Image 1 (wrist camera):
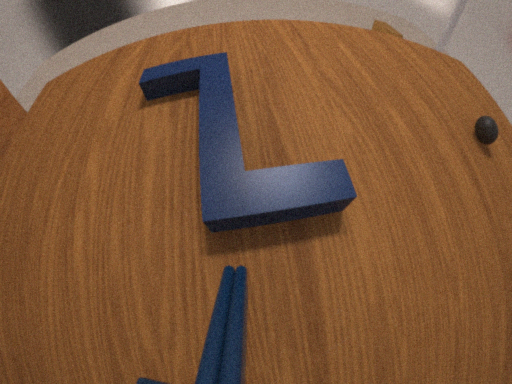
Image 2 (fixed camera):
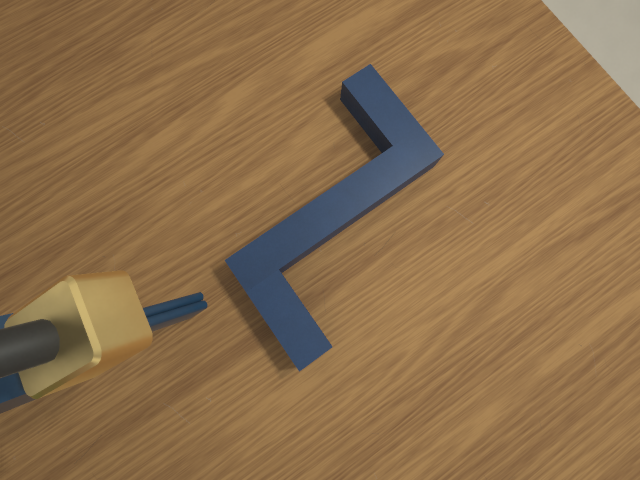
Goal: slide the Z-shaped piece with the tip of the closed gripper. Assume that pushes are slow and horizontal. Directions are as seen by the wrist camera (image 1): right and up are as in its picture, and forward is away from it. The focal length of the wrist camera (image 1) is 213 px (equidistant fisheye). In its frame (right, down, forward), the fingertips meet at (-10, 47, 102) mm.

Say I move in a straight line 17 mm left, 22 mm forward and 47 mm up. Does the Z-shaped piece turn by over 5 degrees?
No.
